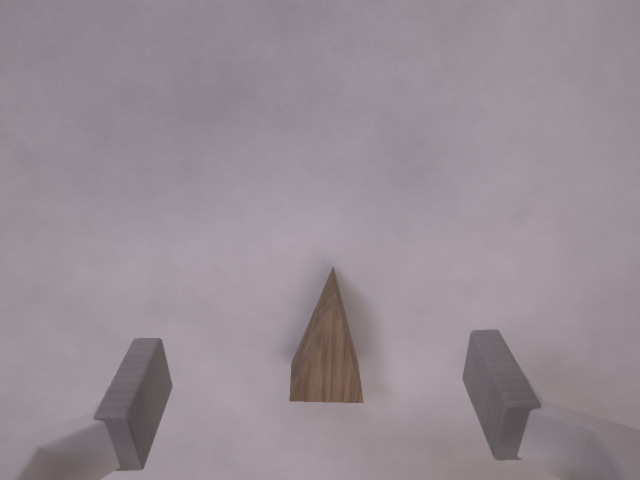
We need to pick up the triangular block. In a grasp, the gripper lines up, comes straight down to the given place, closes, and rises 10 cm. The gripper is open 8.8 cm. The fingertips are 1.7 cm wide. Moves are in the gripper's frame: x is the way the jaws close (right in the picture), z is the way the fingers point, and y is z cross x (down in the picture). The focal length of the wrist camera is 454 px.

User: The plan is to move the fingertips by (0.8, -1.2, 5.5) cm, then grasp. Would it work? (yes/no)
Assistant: no
